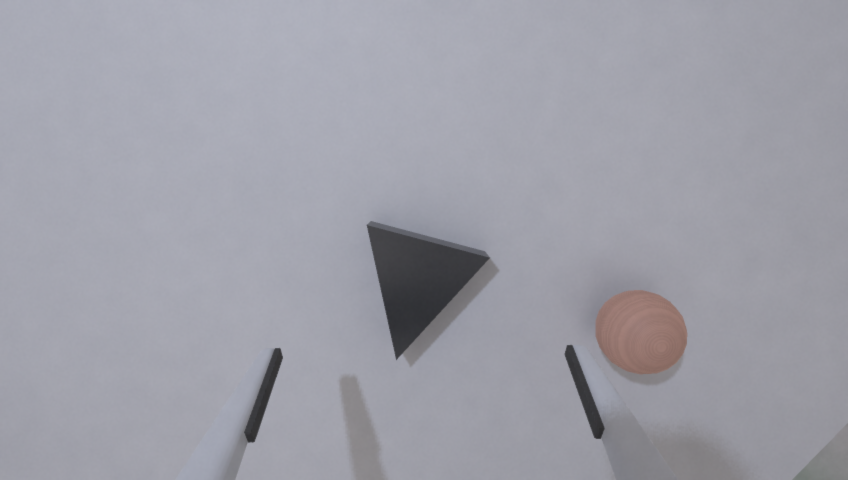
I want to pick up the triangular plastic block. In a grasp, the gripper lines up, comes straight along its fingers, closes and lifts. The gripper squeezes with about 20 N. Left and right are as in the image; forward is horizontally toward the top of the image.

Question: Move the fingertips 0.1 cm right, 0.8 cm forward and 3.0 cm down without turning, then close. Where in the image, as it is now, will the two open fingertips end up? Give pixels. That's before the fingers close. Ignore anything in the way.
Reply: (308, 299) and (542, 296)

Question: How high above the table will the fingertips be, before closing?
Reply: 1.5 cm

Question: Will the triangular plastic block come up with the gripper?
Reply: No.

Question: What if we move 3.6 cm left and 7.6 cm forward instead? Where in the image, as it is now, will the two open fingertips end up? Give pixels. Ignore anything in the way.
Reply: (144, 105) and (453, 102)

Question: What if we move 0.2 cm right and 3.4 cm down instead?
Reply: (315, 317) and (543, 314)

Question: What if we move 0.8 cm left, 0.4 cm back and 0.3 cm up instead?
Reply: (253, 367) and (540, 364)

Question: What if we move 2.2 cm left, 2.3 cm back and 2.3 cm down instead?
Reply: (245, 386) and (483, 383)

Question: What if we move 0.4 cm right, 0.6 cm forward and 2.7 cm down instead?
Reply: (314, 308) and (552, 305)

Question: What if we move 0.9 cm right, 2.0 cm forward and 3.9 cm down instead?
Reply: (333, 265) and (557, 262)
